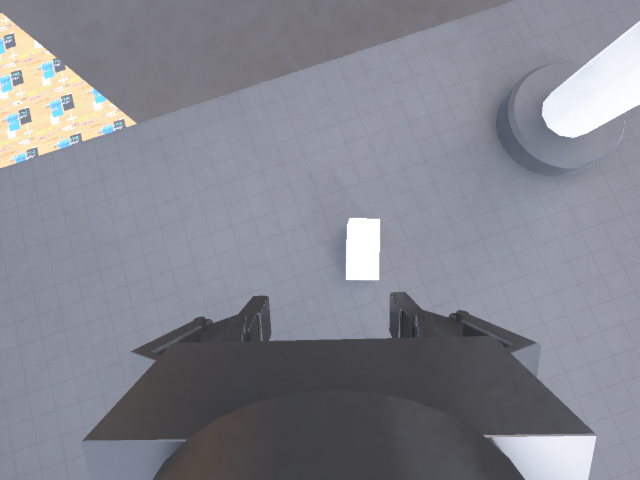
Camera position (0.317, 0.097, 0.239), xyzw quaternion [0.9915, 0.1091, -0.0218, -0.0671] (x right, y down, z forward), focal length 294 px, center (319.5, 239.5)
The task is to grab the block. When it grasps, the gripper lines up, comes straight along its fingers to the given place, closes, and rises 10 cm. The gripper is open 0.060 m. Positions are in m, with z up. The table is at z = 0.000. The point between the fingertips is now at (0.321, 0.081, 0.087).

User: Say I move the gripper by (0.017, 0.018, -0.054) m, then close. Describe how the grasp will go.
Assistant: The fingers miss it, and close on air.

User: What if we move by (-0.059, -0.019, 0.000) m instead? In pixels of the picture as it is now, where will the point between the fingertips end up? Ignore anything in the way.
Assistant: (208, 324)

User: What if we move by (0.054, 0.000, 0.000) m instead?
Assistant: (436, 338)

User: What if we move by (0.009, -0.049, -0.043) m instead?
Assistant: (326, 386)

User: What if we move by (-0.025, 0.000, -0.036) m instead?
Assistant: (290, 298)
